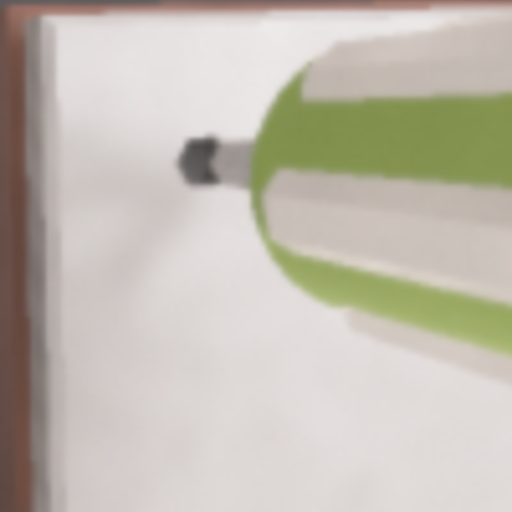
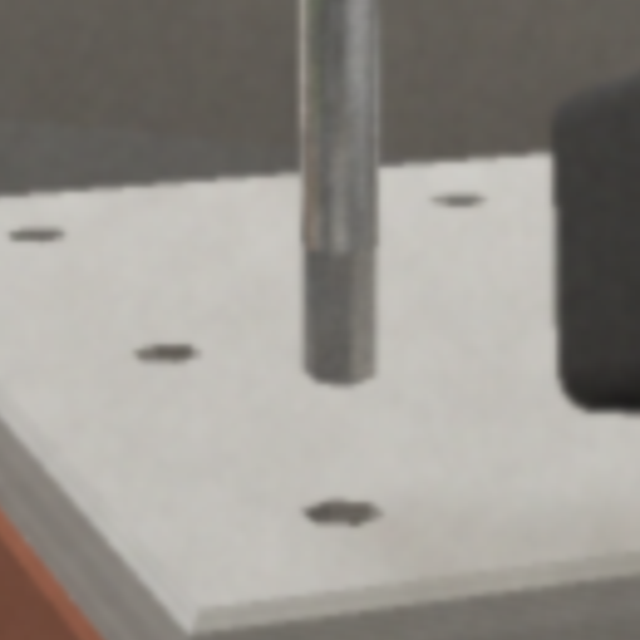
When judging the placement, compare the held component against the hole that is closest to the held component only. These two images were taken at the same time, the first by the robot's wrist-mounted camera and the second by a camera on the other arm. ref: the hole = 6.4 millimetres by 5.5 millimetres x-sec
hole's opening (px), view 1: [203, 161]
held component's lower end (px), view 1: [234, 162]
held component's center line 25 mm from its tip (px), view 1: [315, 169]
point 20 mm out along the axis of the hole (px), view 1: [266, 165]
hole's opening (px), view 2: [343, 512]
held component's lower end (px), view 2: [339, 376]
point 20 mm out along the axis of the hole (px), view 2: [339, 246]
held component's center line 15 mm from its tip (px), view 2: [339, 173]
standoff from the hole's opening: 10.4 mm
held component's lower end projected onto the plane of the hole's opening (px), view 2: [341, 513]
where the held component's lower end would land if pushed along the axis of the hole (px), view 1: [203, 160]
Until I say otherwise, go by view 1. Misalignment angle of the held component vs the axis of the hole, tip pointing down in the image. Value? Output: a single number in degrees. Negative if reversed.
0
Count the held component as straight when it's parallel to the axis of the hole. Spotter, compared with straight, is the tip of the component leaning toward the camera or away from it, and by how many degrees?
Away from the camera, 2°
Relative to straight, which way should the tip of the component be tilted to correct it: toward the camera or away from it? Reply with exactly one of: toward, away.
toward
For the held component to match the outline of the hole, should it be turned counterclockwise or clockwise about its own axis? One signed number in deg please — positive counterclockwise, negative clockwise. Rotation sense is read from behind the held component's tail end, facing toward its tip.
-1
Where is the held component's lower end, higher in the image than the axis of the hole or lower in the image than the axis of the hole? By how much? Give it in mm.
0.1 mm higher
